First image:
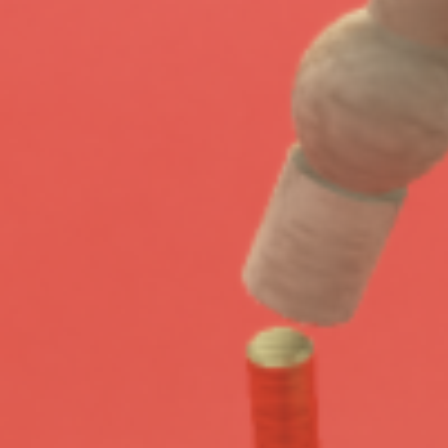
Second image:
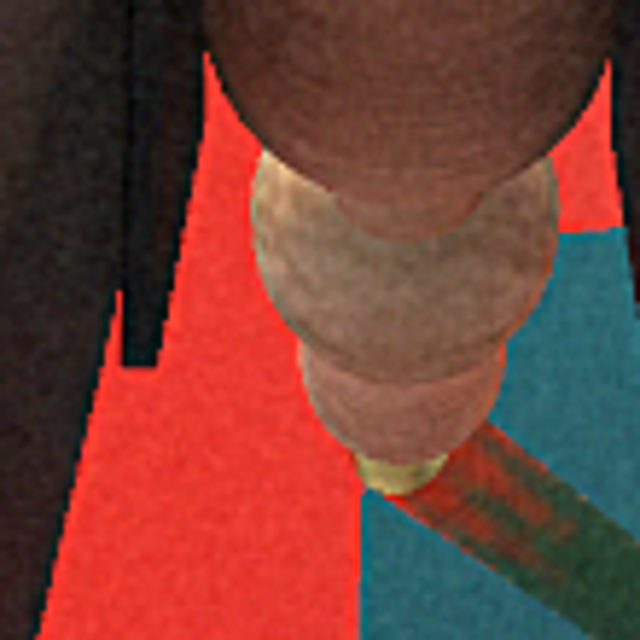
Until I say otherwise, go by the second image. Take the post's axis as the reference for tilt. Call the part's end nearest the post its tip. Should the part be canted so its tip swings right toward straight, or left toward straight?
Right
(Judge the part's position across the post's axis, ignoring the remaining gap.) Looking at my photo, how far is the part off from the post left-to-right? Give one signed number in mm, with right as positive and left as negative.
+2.0 mm
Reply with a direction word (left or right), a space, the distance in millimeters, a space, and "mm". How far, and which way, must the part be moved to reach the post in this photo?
left 2.0 mm
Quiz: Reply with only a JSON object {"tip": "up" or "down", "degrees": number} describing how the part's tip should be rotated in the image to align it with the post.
{"tip": "up", "degrees": 2}
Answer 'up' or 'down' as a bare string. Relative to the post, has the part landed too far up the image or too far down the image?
up
